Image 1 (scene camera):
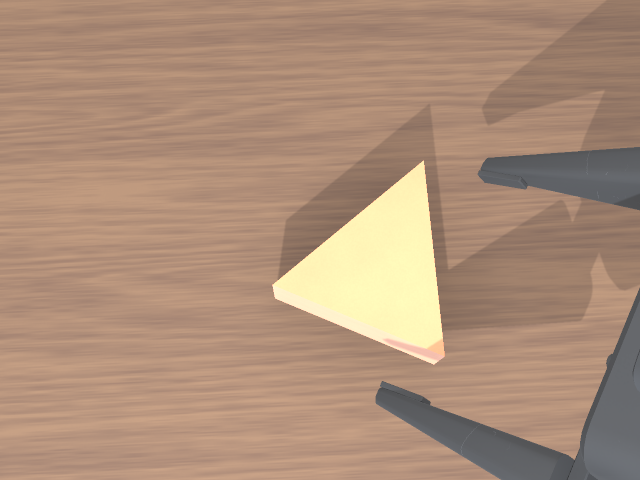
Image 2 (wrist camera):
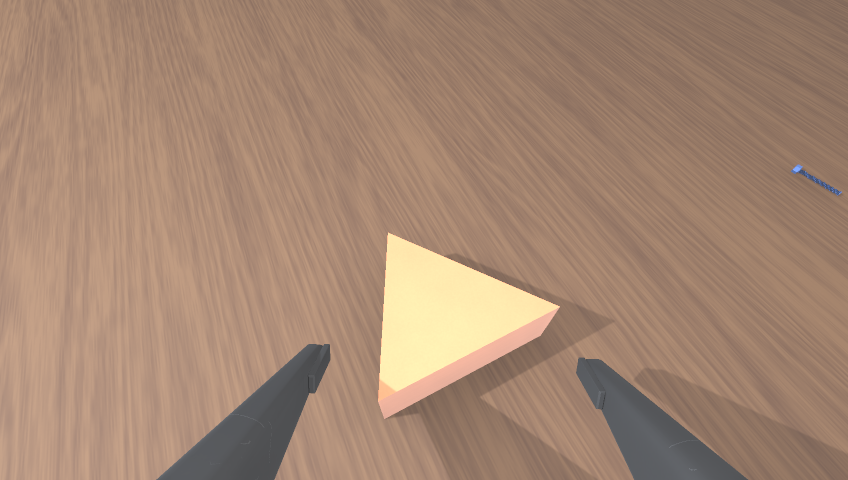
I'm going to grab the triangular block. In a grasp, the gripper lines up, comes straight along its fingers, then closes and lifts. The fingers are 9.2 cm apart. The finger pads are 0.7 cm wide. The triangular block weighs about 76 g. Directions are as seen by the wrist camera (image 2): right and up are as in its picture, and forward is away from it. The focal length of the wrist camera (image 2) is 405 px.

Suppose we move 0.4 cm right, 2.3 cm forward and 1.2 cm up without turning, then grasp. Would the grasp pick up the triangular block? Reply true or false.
true
